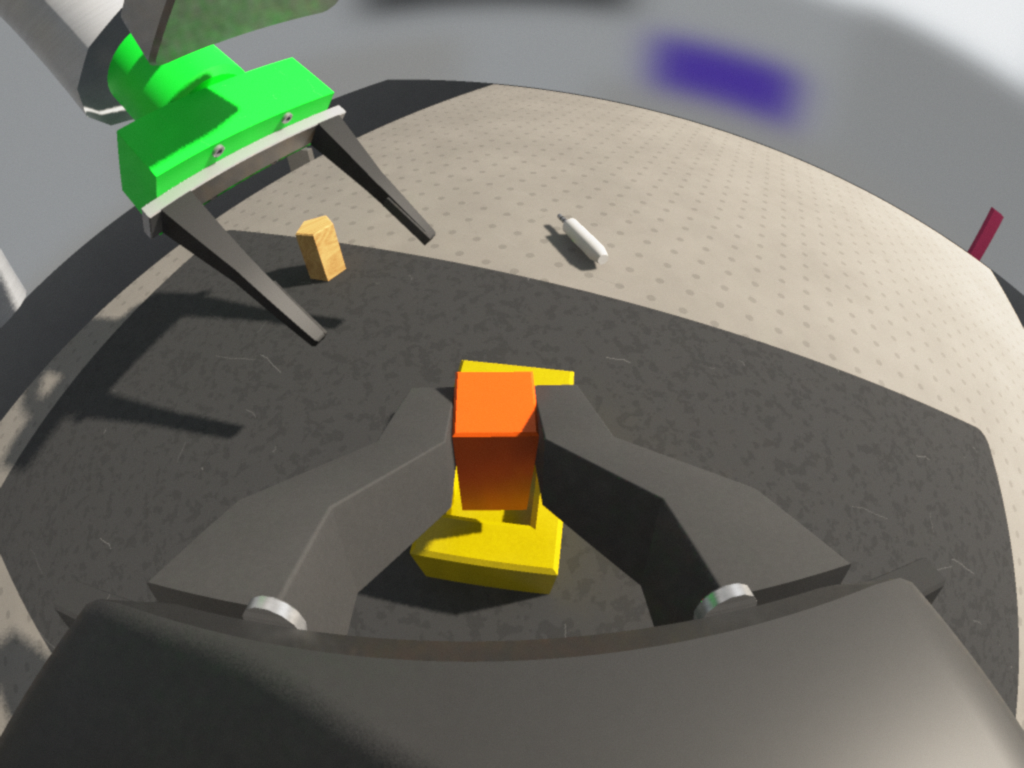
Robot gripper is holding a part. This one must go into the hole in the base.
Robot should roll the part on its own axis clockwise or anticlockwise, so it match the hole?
clockwise
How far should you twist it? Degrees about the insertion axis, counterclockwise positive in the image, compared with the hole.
-10
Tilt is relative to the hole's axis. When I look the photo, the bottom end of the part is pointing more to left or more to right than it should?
left
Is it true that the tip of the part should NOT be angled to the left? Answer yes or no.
yes
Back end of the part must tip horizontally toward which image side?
Left
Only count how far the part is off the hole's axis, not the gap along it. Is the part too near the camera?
Yes
